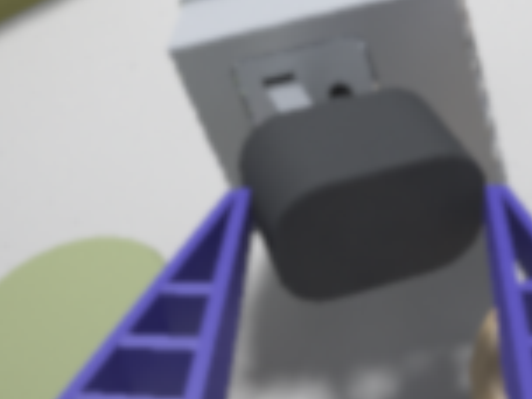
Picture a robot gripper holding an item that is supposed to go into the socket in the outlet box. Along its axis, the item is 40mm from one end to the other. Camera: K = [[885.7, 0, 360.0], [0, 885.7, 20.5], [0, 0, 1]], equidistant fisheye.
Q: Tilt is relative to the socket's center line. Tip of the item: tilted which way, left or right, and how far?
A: 20° to the left

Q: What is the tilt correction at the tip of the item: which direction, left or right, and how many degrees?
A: Right, 20°

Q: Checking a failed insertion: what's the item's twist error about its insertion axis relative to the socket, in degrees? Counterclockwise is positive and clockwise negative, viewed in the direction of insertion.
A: -14°

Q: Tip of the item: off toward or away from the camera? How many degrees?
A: Away, 6°

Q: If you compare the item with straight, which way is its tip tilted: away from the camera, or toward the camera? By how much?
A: Away from the camera, 6 degrees

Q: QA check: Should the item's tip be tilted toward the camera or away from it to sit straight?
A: The tip should be tilted 6° toward the camera.
